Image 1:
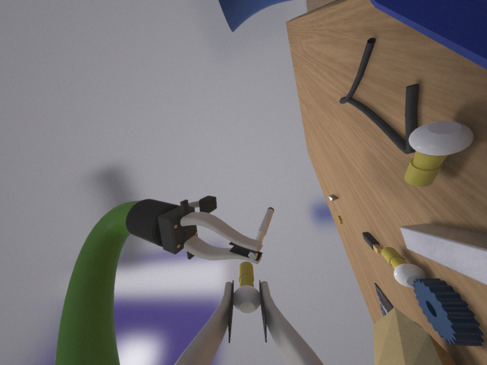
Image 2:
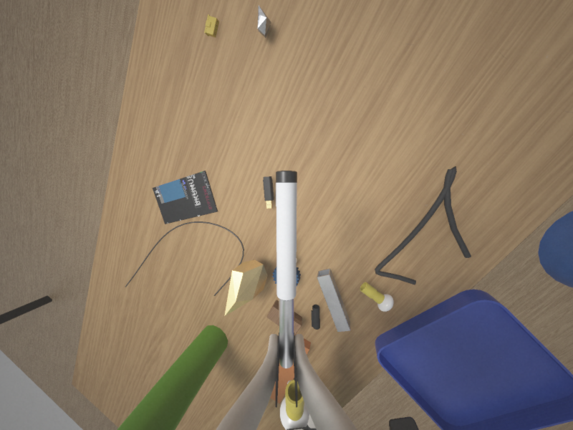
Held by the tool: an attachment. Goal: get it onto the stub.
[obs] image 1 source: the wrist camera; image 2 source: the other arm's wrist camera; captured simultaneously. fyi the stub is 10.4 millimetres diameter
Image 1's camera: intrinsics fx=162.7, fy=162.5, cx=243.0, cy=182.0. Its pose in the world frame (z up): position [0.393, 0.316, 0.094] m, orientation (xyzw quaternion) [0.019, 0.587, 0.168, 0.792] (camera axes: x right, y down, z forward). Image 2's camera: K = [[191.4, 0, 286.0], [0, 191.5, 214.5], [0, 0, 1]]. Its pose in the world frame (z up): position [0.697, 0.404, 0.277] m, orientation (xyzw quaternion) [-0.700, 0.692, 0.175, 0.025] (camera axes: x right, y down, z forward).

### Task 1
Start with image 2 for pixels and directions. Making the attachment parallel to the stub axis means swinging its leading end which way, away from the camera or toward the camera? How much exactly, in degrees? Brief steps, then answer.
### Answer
Leading end at (295, 391)
30 mm back along its center line: (294, 408)
If it were straight, that would be at (294, 424)
The difference has a component of 14.0 px away from the camera
At about 1.47 px/mm, that's 14.0 / 1.47 = 9.5 mm
Its back end leans asin(9.5 / 30) = 18° that way, so its leading end points toward the camera
Final answer: 18° away
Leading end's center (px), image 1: (246, 267)
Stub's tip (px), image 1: (252, 256)
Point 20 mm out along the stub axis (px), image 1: (247, 268)
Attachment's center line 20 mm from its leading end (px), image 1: (246, 282)
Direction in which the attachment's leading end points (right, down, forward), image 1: [0.00, -0.26, 0.97]
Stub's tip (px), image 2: (286, 362)
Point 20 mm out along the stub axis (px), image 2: (286, 385)
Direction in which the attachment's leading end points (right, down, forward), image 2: [-0.01, -0.89, -0.45]
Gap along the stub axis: 24.7 mm
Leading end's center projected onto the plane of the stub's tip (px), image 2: (295, 362)
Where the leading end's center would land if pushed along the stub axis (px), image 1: (252, 252)
